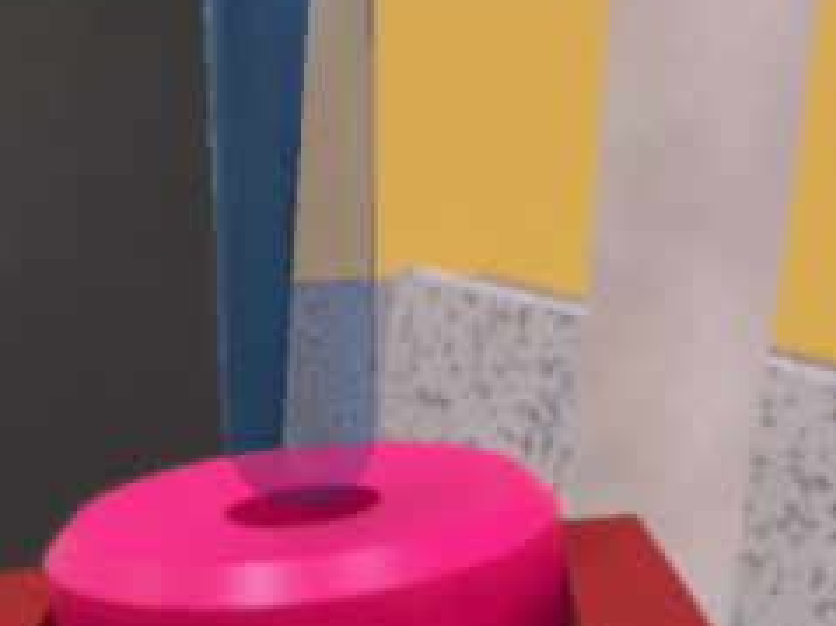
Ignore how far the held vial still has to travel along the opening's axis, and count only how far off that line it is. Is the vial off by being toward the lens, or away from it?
Toward the lens, 6 mm.
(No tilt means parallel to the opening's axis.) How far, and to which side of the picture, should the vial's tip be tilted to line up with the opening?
6.0° to the right
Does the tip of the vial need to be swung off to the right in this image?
Yes.
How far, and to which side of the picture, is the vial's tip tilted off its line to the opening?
6.0° to the left
